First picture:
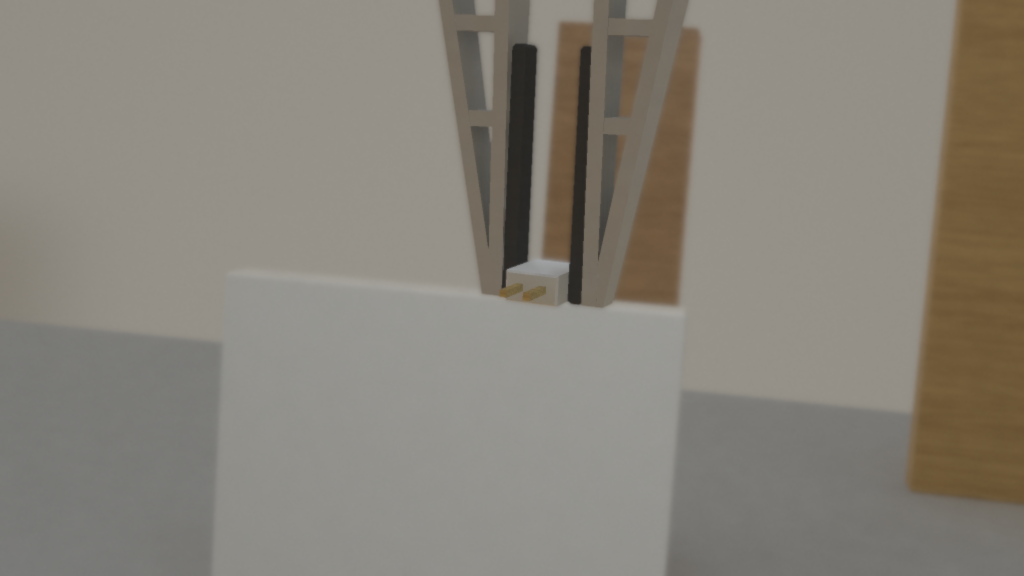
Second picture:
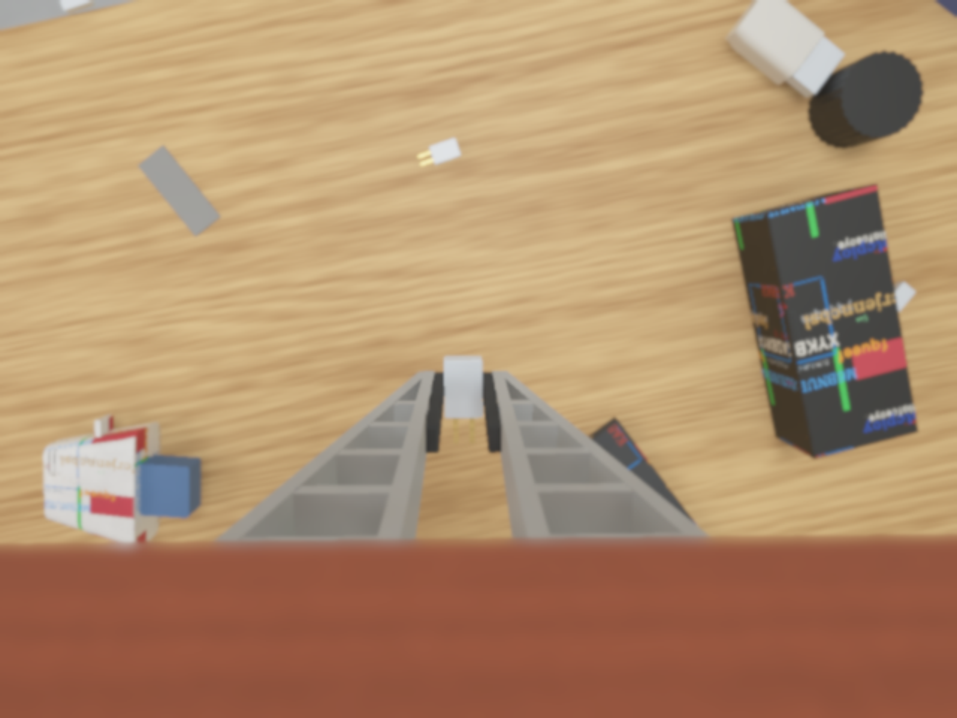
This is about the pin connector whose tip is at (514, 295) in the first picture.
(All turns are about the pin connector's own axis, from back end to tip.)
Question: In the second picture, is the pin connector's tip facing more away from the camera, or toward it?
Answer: Away
